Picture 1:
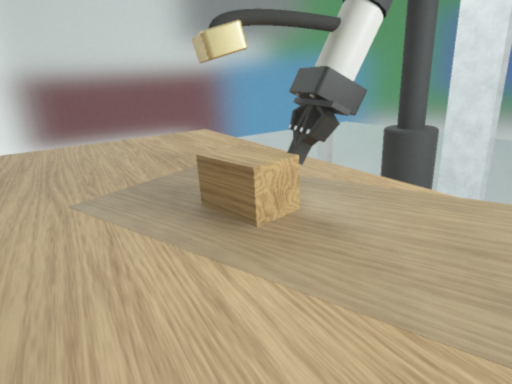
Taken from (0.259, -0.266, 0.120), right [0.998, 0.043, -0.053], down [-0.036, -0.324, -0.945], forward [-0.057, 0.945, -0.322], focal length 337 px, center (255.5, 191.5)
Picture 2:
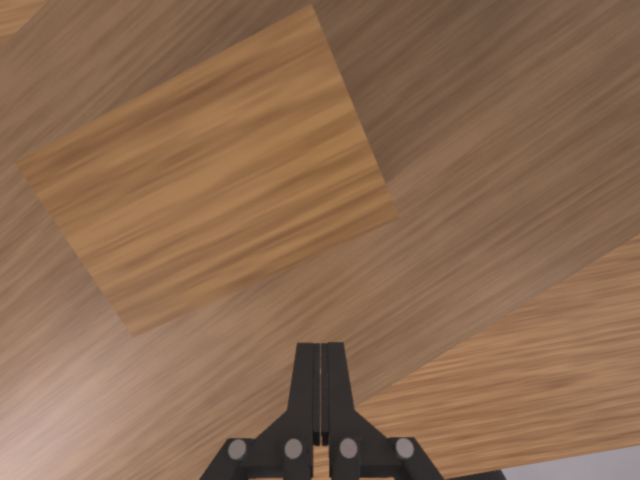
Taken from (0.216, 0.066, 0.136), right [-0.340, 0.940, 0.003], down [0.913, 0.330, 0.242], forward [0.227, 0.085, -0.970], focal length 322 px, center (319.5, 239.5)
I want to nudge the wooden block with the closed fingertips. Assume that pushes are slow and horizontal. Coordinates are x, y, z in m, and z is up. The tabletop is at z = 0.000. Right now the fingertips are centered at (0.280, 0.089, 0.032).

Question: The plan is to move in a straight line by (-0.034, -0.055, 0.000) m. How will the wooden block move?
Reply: It slides, and turns clockwise by about 30° (seen from above).

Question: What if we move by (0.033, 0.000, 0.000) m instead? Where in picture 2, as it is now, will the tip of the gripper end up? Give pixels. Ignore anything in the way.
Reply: (291, 423)
